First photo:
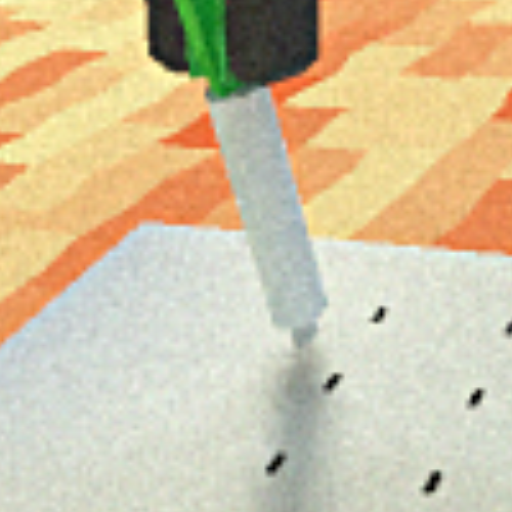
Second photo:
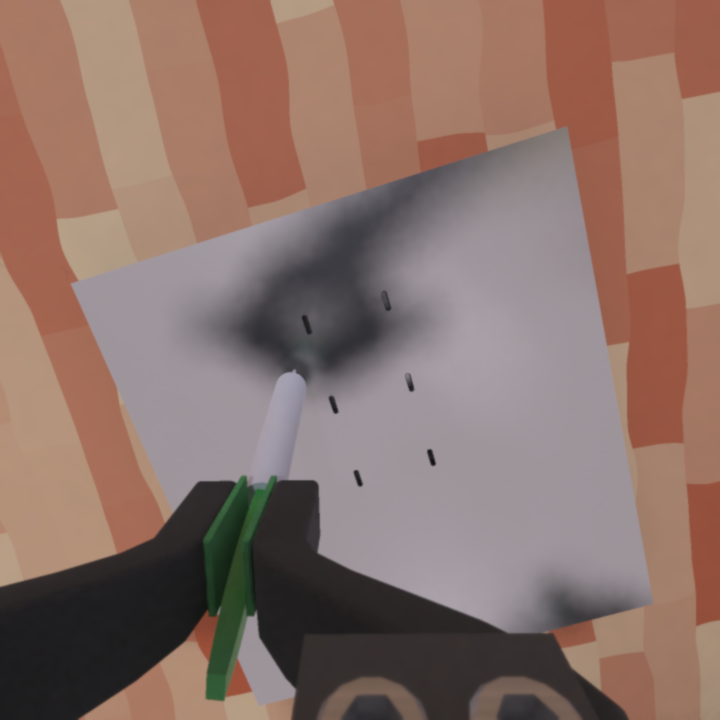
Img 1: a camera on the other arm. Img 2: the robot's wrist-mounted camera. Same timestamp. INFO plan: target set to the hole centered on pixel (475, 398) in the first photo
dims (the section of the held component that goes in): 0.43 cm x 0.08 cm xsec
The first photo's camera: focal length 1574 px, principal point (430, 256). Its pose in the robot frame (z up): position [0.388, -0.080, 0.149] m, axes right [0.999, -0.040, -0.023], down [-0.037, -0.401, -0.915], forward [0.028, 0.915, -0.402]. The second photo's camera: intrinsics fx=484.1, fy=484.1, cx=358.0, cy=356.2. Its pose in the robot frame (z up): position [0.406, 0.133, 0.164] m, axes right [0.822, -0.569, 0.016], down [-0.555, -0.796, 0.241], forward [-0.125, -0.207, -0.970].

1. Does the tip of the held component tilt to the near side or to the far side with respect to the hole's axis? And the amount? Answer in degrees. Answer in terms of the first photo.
11 deg to the far side
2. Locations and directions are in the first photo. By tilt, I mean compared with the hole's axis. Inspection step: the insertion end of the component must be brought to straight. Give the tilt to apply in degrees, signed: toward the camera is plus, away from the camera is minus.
11°
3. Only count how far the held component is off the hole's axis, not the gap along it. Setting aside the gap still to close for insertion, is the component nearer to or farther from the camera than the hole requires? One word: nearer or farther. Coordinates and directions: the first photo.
farther
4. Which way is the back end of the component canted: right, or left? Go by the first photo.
It's canted left.
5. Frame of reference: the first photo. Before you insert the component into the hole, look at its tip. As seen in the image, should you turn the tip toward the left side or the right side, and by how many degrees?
The left side, 9 degrees
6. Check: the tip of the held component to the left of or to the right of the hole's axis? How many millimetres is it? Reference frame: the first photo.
21.9 mm left
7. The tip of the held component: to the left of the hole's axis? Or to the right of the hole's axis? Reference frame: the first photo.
Left
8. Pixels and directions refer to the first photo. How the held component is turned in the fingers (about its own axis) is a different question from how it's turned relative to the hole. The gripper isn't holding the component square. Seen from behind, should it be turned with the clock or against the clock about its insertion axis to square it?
It should be turned against the clock.
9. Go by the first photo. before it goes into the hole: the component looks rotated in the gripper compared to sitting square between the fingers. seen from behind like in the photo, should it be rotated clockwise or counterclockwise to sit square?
counterclockwise
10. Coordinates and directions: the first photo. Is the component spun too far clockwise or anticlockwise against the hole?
clockwise
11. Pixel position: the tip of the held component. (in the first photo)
(307, 340)
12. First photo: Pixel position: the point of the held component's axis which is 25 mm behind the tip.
(264, 188)
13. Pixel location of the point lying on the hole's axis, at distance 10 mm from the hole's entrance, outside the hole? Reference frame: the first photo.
(474, 328)
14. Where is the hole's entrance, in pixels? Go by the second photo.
(409, 382)
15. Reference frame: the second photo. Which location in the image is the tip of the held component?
(293, 376)
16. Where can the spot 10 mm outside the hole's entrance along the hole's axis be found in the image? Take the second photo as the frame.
(415, 395)
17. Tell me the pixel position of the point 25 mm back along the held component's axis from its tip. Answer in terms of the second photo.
(277, 442)
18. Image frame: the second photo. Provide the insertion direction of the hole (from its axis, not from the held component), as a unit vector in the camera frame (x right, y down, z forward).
[-0.02, -0.24, 0.97]
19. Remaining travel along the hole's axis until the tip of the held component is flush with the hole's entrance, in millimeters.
0.6 mm
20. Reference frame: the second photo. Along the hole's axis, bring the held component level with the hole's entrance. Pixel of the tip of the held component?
(294, 376)
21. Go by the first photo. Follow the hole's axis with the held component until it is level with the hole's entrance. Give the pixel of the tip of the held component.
(308, 344)
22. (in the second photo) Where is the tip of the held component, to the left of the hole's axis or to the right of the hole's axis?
Left
